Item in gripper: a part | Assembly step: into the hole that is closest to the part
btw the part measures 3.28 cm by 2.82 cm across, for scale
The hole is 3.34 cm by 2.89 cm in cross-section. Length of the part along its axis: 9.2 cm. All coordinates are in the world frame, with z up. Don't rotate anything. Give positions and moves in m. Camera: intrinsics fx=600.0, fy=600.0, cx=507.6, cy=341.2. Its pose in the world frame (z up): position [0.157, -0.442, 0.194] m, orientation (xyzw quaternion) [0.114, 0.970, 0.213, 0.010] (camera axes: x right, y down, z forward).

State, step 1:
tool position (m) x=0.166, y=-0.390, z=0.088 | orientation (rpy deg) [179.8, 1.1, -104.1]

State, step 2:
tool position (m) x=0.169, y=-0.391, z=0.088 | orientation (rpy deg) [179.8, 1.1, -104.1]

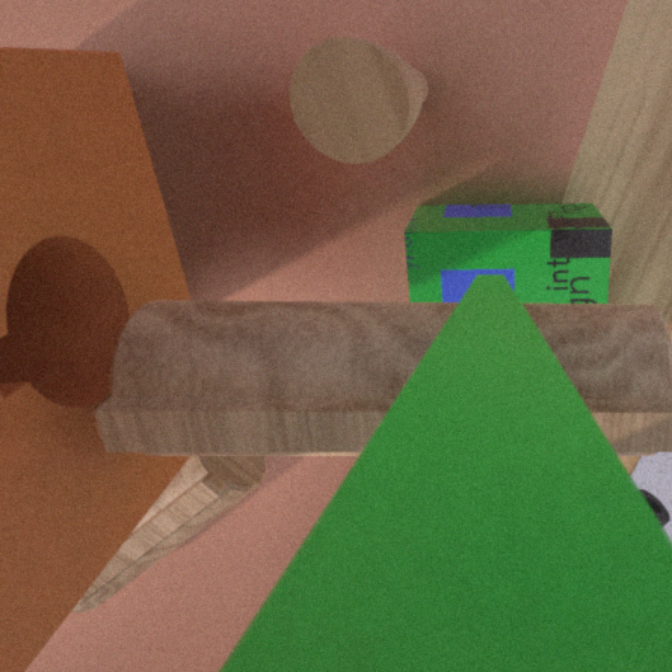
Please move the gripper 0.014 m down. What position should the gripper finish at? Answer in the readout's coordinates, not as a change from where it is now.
x=0.169, y=-0.391, z=0.074
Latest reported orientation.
[179.8, 1.1, -104.1]
